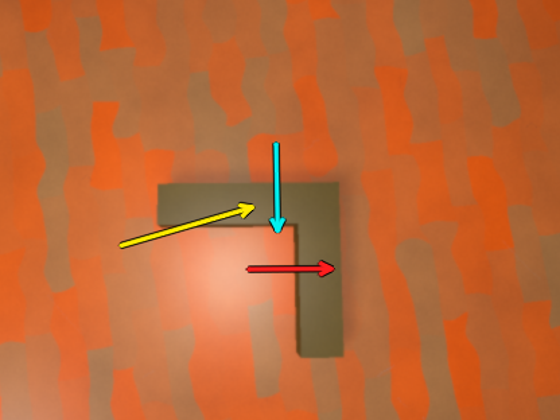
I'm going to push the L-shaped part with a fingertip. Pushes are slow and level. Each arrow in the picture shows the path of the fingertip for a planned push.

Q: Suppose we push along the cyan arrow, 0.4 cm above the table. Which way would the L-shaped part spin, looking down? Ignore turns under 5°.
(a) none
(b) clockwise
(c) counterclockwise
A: a
